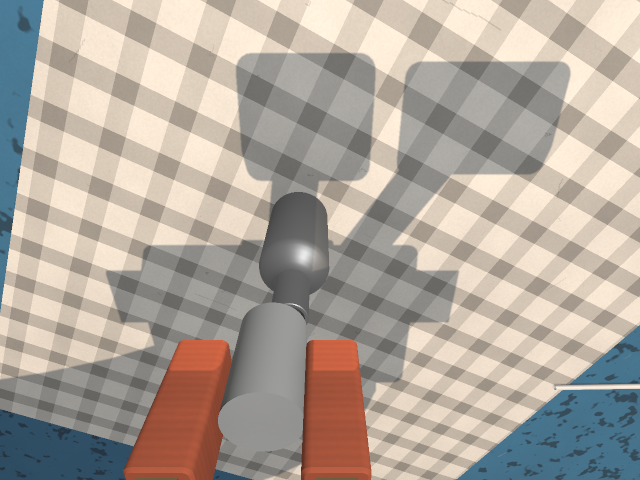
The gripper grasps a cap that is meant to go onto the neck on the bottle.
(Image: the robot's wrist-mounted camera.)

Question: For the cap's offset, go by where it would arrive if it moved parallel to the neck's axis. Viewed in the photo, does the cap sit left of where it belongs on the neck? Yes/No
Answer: Yes
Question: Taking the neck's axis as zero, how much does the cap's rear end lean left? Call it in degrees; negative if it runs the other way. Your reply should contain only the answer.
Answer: -1
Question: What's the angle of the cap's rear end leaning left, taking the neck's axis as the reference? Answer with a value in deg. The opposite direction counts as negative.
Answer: -1
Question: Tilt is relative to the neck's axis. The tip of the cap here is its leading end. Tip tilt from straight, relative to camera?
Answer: 3° away from the camera.
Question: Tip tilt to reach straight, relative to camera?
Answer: 3° toward the camera.
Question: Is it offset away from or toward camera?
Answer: Toward
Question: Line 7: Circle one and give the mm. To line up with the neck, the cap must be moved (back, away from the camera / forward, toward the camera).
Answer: Back, away from the camera, 7.0 mm
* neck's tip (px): [288, 319]
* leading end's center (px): [274, 328]
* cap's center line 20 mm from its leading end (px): [264, 401]
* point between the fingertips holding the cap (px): [269, 363]
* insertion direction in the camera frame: [0.00, -0.49, 0.87]
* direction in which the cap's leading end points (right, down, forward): [-0.02, -0.45, 0.89]
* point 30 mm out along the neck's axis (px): [278, 422]
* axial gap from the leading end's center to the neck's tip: 11.7 mm
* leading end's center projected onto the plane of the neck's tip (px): [278, 296]
